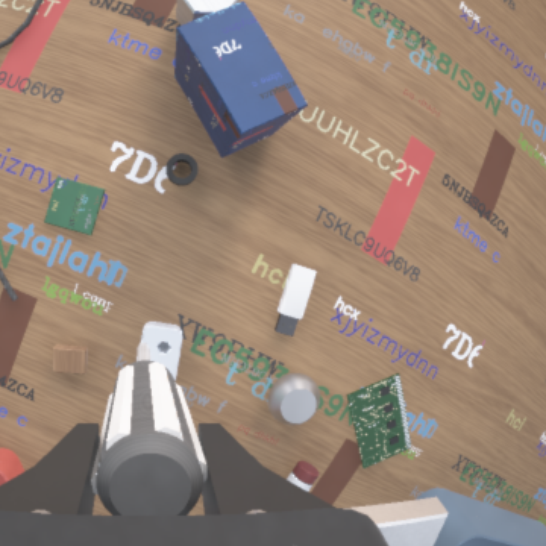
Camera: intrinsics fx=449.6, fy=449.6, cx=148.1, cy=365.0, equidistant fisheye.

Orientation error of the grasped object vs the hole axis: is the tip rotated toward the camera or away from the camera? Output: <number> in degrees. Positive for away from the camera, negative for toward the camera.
6
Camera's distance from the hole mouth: 26.9 cm
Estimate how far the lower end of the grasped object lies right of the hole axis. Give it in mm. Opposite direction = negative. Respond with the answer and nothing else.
-12
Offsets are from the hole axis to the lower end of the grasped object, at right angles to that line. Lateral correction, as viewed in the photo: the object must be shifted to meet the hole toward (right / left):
Right
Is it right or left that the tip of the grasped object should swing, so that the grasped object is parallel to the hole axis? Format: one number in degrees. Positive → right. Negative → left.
3
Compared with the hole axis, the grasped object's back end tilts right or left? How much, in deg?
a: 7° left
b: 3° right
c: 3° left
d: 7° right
b
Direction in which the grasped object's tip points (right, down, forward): [-0.02, -0.22, 0.98]
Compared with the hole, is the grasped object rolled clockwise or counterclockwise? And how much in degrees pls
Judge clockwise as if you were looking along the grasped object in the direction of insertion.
Unclear from this view: probably between 2° counterclockwise and 33° counterclockwise. I'd look again from closer, or from another side.
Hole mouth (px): (163, 348)
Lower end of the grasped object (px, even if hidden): (143, 348)
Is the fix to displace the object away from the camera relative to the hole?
Yes
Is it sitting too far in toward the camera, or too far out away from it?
Too far in toward the camera
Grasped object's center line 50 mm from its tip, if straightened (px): (137, 377)
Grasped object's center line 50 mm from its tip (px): (144, 368)
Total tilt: 6°
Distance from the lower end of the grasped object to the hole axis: 12 mm
